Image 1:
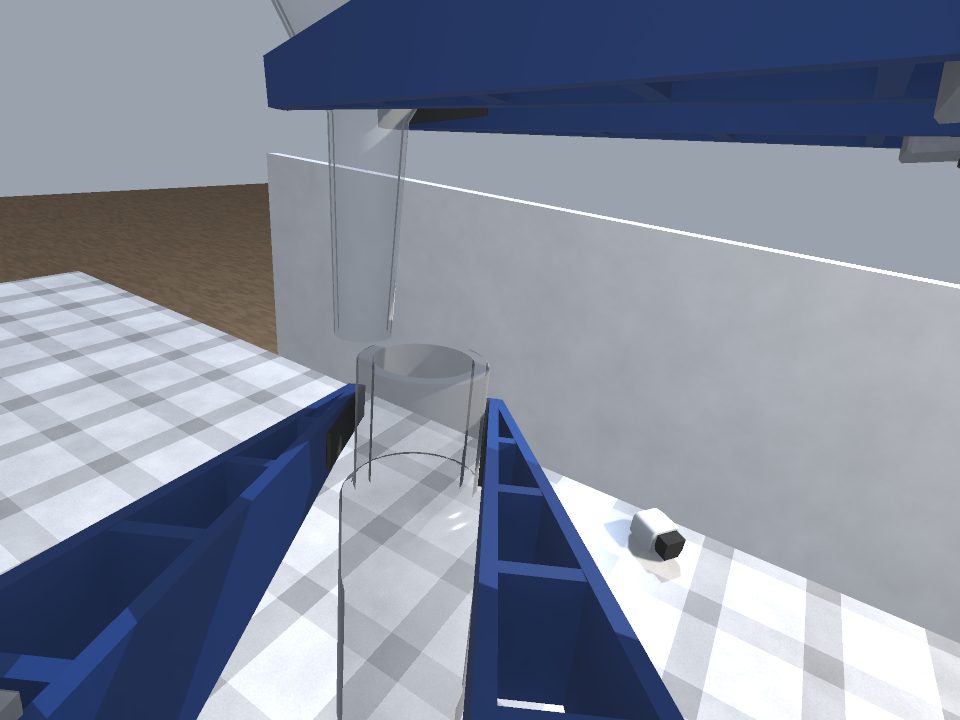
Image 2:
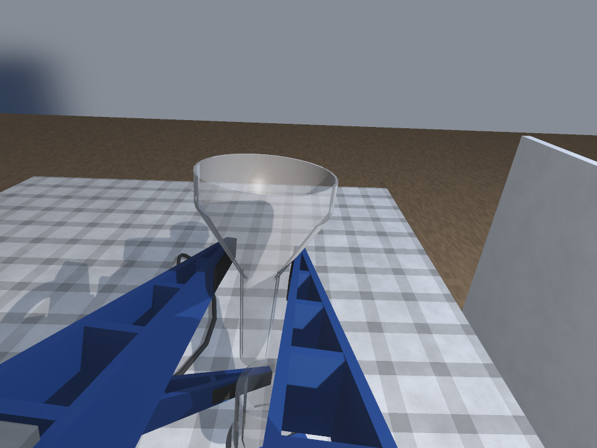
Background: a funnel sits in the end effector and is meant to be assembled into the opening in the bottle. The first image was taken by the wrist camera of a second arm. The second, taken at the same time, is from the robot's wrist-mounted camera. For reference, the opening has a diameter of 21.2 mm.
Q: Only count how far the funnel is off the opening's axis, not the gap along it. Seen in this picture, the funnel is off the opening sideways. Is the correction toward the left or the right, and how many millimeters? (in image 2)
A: Toward the right, 8.2 mm
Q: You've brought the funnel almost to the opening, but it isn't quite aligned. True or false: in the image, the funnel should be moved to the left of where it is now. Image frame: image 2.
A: False
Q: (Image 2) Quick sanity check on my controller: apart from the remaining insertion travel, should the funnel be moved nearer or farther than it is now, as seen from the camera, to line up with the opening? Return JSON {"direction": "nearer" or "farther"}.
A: {"direction": "nearer"}
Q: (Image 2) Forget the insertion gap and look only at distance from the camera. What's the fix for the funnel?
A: Move it toward the camera.
